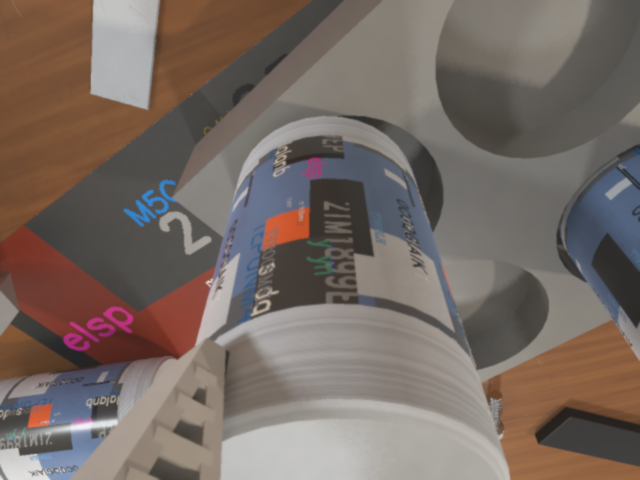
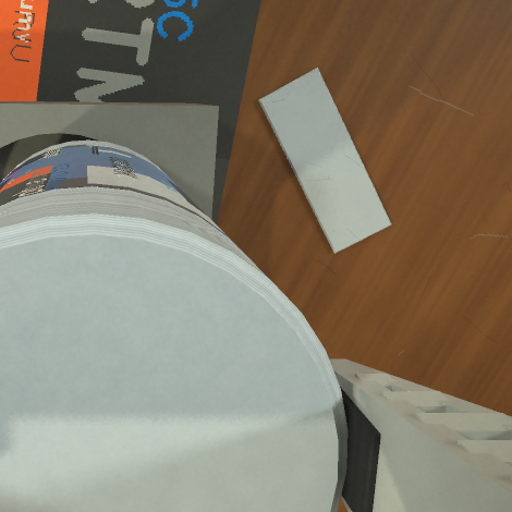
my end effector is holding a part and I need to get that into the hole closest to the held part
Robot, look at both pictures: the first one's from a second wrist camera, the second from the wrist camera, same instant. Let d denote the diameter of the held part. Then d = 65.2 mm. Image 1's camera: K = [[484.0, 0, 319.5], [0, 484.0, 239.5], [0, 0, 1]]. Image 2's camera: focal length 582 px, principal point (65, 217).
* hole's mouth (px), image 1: (346, 207)
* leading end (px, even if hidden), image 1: (326, 197)
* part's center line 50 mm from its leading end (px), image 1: (328, 289)
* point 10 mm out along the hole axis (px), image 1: (347, 222)
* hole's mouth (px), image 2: (58, 250)
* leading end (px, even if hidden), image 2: (86, 244)
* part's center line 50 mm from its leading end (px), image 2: (87, 300)
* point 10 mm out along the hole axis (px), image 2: (56, 259)
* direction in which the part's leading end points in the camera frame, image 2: [0.03, -0.21, 0.98]
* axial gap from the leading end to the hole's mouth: 1.1 mm
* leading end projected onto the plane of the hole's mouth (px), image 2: (86, 243)
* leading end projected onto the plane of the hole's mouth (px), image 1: (326, 196)

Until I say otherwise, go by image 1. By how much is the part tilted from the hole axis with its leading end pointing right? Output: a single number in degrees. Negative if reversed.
0

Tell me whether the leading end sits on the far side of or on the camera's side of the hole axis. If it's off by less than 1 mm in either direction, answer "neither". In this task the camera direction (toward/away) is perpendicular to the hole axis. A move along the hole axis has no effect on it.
camera's side

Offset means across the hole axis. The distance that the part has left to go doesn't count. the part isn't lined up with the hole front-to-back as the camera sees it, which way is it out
forward, toward the camera

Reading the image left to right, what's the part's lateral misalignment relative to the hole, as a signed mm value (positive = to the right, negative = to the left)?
-7.3 mm

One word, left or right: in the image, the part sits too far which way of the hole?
left
